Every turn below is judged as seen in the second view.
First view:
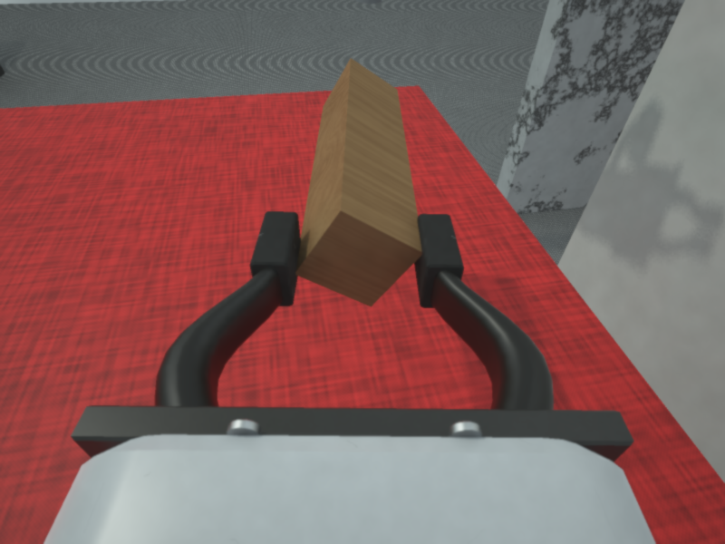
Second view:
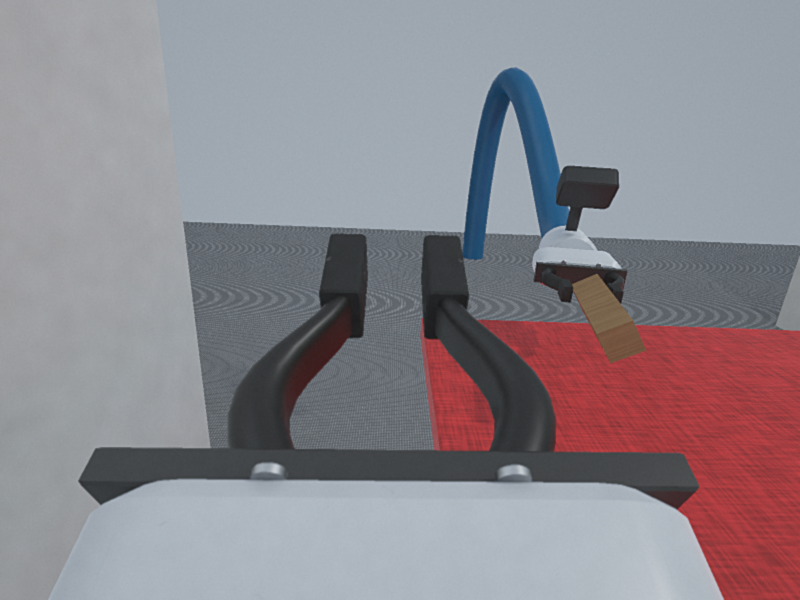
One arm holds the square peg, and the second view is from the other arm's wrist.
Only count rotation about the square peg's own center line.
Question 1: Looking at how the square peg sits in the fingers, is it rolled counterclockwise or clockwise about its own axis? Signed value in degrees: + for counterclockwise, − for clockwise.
31

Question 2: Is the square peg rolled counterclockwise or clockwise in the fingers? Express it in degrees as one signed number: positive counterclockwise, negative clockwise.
31
